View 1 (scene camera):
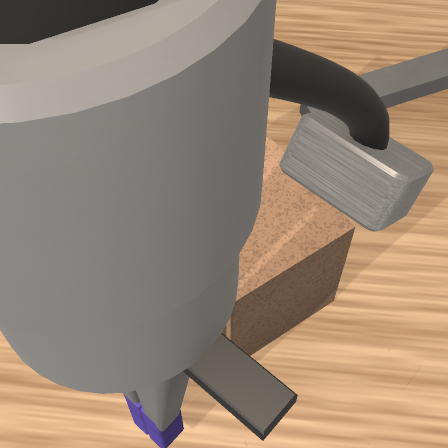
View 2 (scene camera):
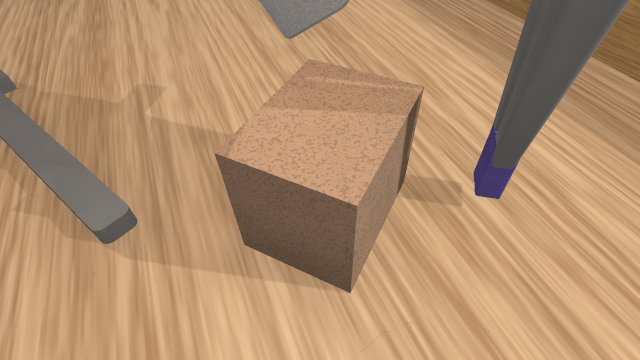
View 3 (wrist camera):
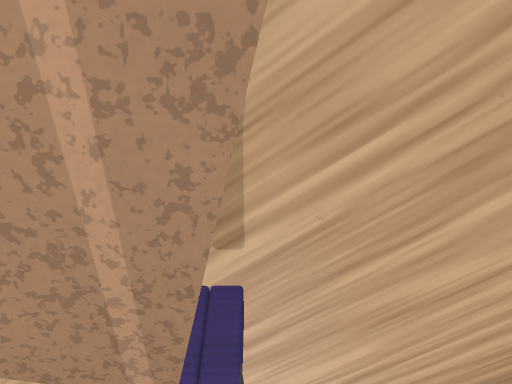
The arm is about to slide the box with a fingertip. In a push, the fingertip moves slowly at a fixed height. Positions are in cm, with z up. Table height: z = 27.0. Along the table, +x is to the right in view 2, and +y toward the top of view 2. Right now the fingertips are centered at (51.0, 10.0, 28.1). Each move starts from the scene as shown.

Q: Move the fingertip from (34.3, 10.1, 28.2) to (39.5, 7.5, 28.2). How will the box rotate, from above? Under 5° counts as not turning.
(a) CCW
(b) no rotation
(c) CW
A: a

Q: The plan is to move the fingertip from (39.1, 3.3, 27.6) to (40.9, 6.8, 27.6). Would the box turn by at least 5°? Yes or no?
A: No

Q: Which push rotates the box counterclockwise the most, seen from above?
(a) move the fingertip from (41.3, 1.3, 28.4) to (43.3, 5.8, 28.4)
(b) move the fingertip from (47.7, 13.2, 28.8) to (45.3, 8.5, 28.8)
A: (a)

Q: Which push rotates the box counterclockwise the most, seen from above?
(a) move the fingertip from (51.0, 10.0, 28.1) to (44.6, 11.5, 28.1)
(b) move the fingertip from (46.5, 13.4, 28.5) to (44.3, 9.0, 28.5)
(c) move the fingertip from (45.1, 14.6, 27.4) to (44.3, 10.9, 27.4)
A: (a)
